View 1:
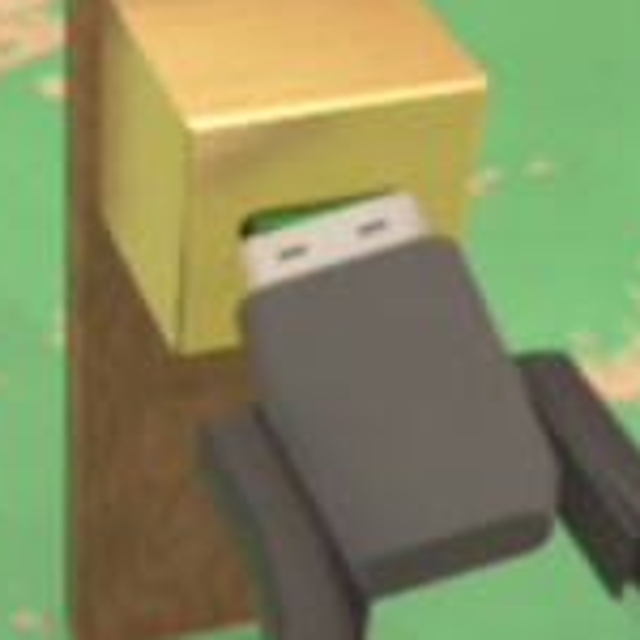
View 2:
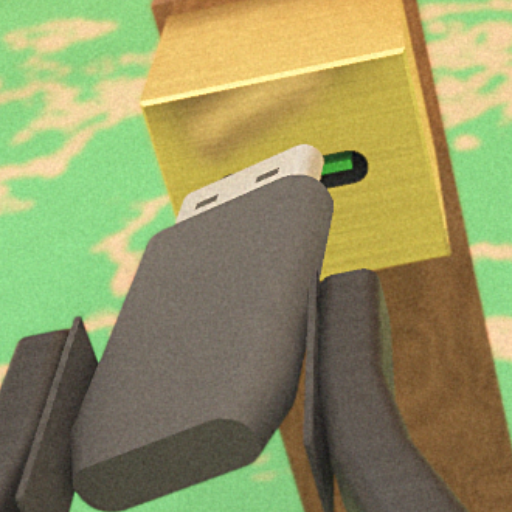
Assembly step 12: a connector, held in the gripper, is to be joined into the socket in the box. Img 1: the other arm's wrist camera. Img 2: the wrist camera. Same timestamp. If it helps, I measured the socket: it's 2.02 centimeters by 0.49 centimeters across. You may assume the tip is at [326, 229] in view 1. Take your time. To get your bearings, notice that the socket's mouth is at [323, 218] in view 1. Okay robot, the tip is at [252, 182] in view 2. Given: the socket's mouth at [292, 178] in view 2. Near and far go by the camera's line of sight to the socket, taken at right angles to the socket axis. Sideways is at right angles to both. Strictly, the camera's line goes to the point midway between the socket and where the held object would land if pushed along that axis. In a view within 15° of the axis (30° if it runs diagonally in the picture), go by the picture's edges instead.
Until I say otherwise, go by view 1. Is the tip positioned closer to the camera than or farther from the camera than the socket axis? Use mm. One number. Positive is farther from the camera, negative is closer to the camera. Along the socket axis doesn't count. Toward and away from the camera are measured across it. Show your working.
View 1: tip at [326, 229], socket at [323, 218]
View 2: tip at [252, 182], socket at [292, 178]
Let g be the gap along the axis, d the offset away from view 1's camera, and s the offset to the right in view 1
s ≈ -0.3 mm
In view 1 it looks 1.1 mm out along the axis: 0.67 g + 0.75 d = 1.1
In view 2 it looks -4.8 mm across the axis (right is positive): 0.75 d + 0.66 s = -4.8
Solving: g = 8.5 mm, d = -6.1 mm
Answer: -6.1
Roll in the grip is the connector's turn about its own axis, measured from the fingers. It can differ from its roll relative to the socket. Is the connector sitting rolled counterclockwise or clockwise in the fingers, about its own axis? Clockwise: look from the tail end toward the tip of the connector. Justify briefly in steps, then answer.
Across its tip, its midline runs from [239, 256] to [414, 201]
Square in the fingers, that would run from [237, 235] to [414, 222]
So it's rolled about 18° counterclockwise
Answer: Counterclockwise
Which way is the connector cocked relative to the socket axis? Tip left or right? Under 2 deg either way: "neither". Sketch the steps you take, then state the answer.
Tip at [326, 229]
30 mm back along its center line: [401, 430]
If it were straight, that would be at [444, 407]
The difference has a component of 49.1 px left
At about 10.63 px/mm, that's 49.1 / 10.63 = 4.6 mm
Its tail end leans asin(4.6 / 30) = 9° that way, so its tip points right
Answer: Right
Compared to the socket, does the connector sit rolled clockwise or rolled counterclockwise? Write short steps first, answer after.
Across its tip, its midline runs from [239, 256] to [414, 201]
Matched to the socket, that would run from [237, 235] to [414, 222]
So it's rolled about 17° counterclockwise
Answer: Counterclockwise
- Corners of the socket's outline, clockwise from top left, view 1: [240, 213], [407, 186], [402, 223], [237, 250]
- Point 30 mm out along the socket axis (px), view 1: [434, 385]
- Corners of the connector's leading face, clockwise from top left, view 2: [178, 197], [310, 138], [329, 166], [197, 223]
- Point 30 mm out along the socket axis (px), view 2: [283, 310]
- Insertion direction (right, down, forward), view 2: [-0.05, -0.39, 0.92]
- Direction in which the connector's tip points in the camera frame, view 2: [0.07, -0.48, 0.87]
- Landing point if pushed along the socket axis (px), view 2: [256, 150]
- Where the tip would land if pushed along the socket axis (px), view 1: [297, 185]
